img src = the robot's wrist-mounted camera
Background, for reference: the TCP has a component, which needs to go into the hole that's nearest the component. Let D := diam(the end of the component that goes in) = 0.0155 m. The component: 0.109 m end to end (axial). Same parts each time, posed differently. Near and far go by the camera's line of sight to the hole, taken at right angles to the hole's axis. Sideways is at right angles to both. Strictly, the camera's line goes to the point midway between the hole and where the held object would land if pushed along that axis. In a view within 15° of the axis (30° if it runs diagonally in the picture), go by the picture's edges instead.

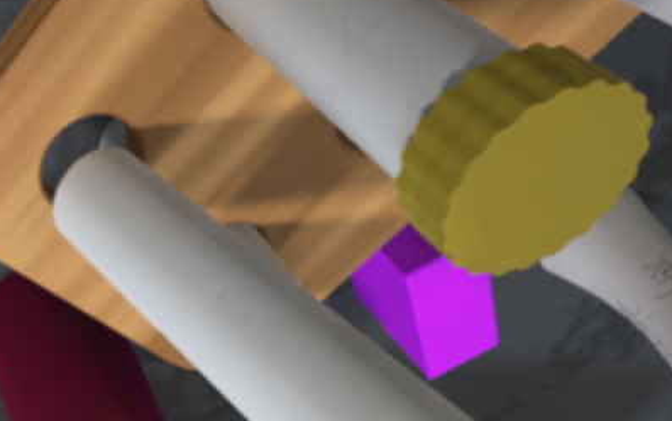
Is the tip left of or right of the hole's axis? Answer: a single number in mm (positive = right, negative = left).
-1.8
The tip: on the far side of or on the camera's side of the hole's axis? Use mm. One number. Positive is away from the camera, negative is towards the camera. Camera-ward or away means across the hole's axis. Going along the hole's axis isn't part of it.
1.3

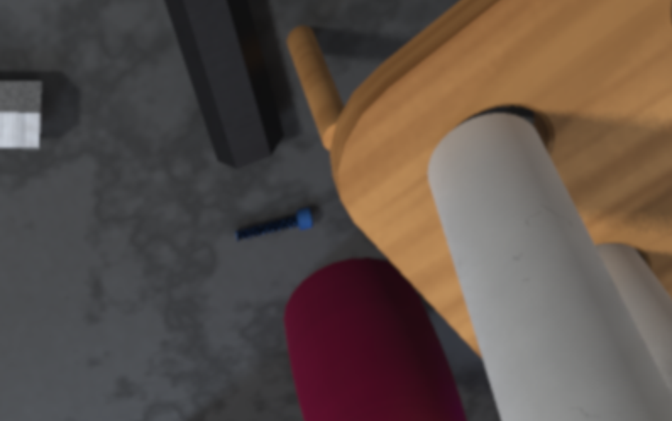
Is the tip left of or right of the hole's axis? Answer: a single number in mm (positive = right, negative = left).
-1.3
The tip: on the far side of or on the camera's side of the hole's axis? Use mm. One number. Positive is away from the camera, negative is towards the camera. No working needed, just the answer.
-1.3

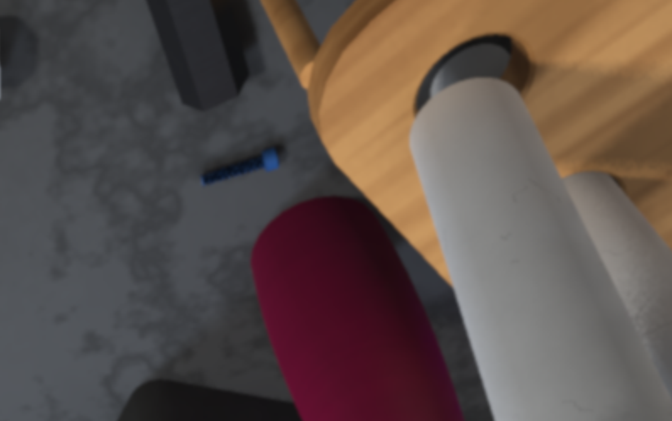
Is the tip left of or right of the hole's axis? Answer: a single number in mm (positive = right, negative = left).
-3.5
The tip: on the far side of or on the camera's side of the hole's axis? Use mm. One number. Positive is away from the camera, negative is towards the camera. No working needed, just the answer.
0.7

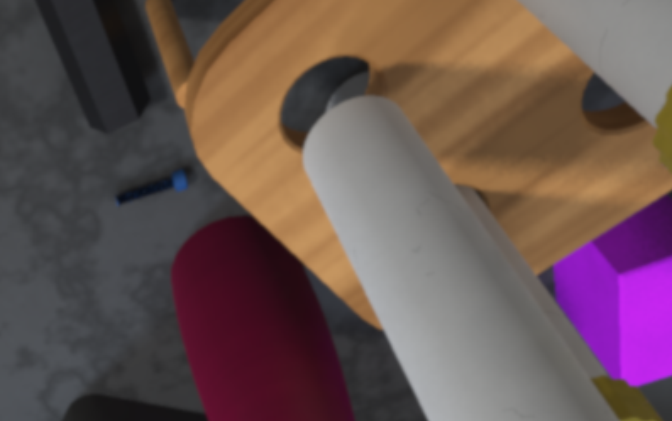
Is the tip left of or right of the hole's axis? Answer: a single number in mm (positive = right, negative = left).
0.0
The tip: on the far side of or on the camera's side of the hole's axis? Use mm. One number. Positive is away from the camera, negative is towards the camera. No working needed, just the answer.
0.0

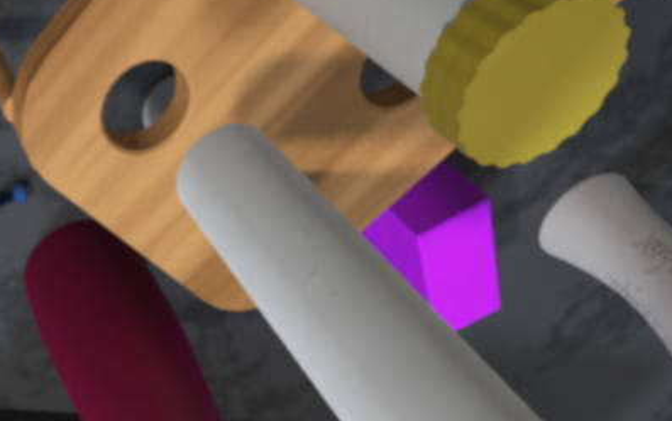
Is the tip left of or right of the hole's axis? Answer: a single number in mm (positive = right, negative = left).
3.2

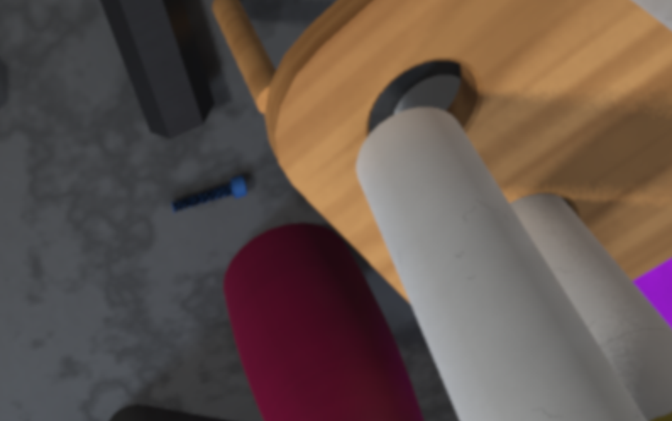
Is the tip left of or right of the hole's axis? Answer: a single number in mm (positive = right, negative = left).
-4.8
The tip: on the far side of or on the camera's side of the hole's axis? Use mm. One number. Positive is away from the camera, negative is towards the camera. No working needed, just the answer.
0.8

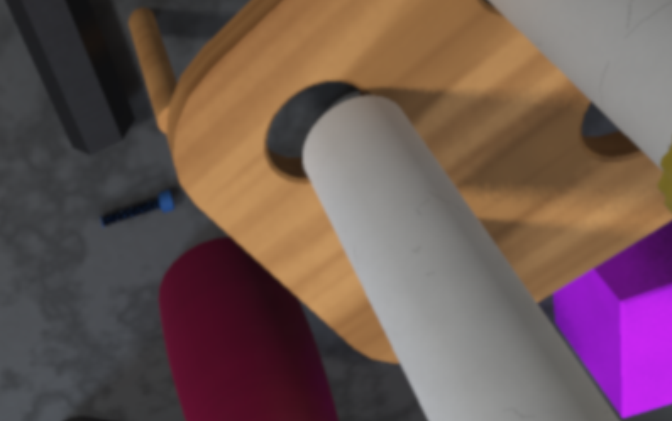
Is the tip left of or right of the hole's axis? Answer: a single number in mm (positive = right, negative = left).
3.3
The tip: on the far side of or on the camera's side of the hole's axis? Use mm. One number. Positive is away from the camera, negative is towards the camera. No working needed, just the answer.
3.1

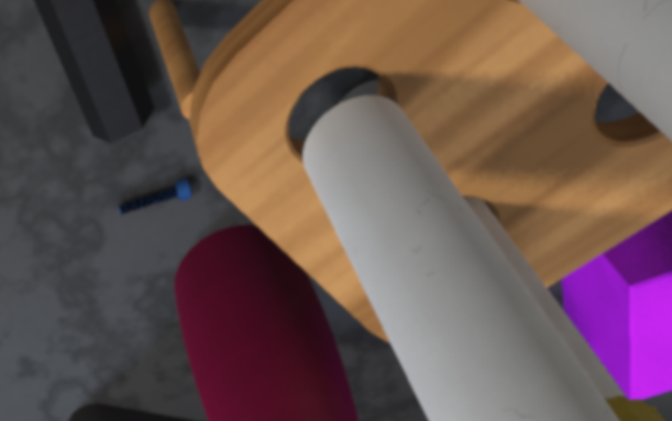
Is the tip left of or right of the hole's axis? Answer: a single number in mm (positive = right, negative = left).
-0.1
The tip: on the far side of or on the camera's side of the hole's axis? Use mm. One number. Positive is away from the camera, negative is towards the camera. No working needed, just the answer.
-0.2
